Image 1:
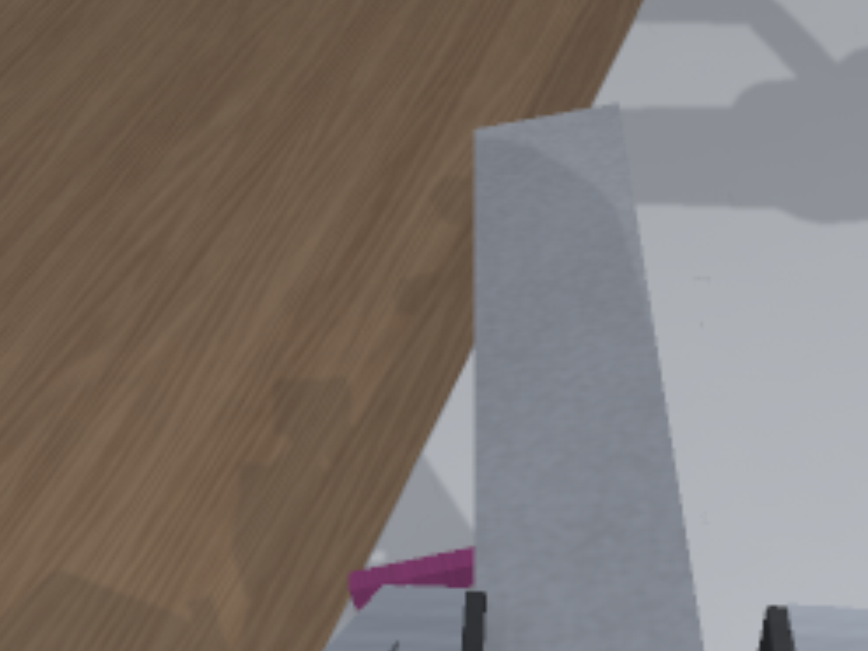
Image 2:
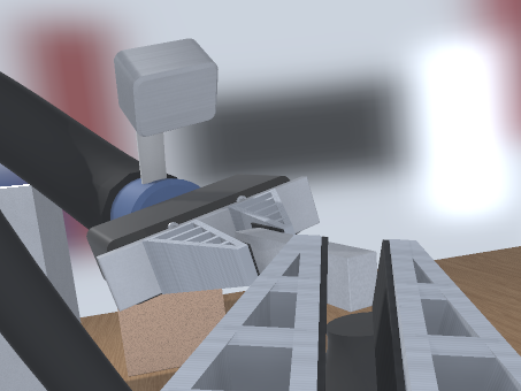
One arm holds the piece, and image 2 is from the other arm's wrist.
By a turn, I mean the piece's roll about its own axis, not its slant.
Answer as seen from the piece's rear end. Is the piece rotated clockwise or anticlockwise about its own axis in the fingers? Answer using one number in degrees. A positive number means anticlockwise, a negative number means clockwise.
+13
